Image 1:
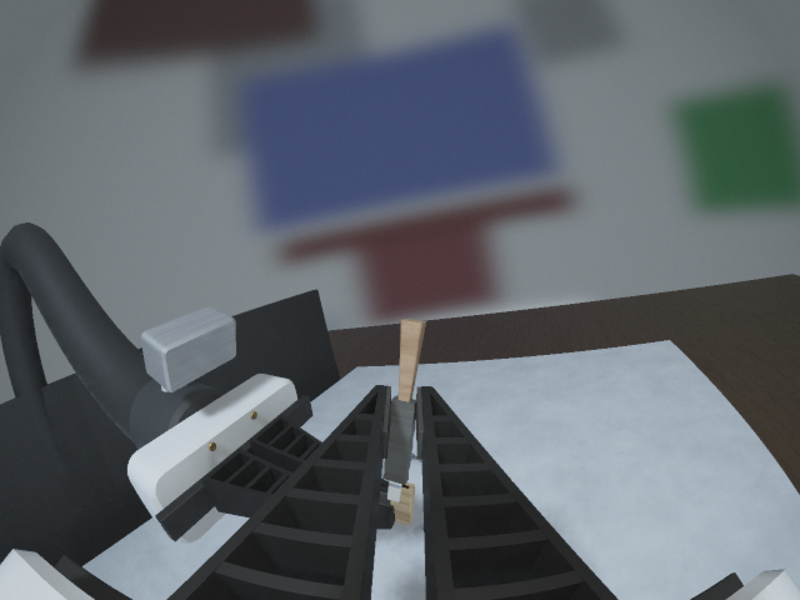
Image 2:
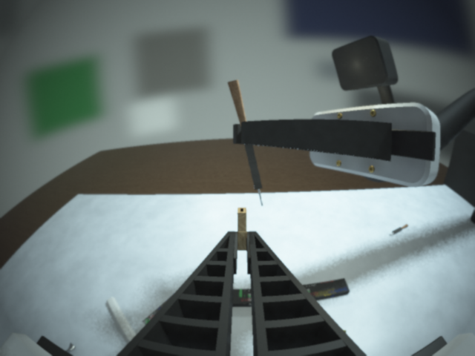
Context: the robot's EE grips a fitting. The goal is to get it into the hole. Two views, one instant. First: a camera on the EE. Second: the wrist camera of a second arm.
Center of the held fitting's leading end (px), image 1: (393, 500)
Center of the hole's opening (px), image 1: (402, 485)
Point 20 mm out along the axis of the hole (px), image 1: (403, 450)
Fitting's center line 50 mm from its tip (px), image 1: (407, 377)
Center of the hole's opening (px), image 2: (242, 210)
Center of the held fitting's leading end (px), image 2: (262, 204)
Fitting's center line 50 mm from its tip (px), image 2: (241, 115)
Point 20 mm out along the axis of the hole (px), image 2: (241, 174)
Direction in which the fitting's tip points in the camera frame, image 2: [0.23, 0.95, 0.19]
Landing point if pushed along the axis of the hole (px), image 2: (261, 209)
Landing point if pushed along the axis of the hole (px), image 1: (393, 504)

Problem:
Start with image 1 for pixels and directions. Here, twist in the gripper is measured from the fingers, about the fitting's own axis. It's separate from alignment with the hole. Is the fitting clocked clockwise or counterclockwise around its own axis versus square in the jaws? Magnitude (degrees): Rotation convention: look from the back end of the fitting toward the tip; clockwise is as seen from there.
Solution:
Can't tell exactly from this view: probably between 32° clockwise and 4° clockwise. I'd look again from closer, or from another side.

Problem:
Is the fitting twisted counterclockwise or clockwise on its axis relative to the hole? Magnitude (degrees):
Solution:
Can't tell exactly from this view: somewhere between 5° clockwise and 23° counterclockwise. A closer look or another angle would help.

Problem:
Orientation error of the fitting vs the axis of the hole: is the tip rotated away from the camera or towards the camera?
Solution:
Towards

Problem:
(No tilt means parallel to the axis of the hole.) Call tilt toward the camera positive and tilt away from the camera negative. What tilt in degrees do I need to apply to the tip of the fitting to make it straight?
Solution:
-12°

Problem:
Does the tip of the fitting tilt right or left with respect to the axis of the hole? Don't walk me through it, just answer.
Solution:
Left

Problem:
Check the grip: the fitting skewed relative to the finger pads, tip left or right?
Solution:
Left

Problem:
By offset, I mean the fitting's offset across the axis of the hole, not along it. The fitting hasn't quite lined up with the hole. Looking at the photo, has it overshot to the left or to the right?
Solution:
It has overshot to the left.

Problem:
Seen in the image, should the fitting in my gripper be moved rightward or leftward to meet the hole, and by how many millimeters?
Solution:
Rightward, 4 mm

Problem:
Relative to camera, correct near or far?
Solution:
Far

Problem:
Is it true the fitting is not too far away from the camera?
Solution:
Yes

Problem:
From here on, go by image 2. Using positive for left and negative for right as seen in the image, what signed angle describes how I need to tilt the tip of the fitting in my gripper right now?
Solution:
13°

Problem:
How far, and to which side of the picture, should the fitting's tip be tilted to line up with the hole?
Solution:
13° to the left
